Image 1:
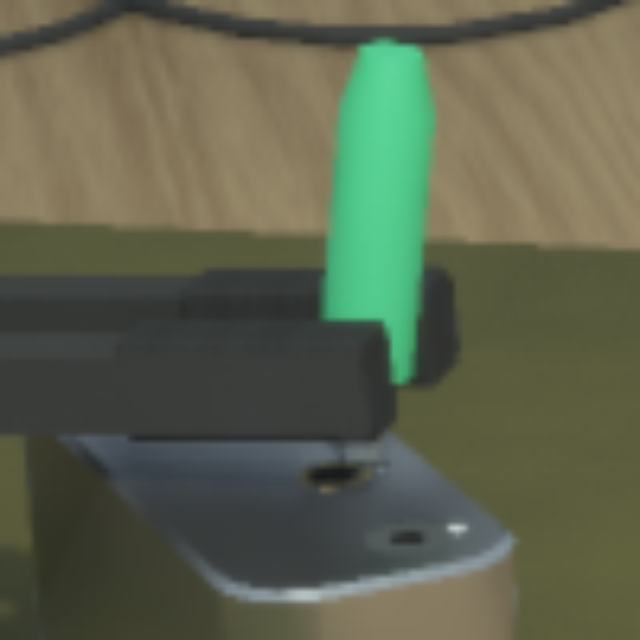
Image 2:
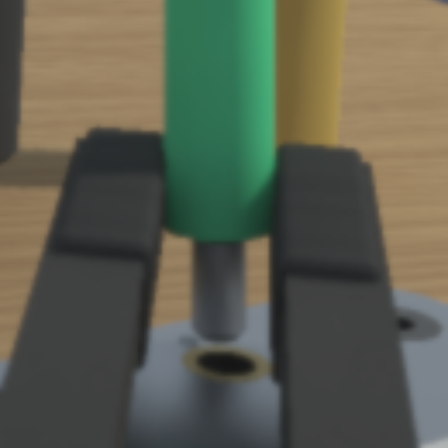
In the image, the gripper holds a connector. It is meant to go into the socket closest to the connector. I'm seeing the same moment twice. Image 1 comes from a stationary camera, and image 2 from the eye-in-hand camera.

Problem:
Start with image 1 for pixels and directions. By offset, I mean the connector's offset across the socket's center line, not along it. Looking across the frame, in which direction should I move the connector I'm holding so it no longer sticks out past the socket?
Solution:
To the left.
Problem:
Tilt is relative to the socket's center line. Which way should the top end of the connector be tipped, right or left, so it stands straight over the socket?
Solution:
It should be tipped left.
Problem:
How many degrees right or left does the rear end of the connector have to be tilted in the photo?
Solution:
8° left.
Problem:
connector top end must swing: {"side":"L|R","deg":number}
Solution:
{"side":"L","deg":8}
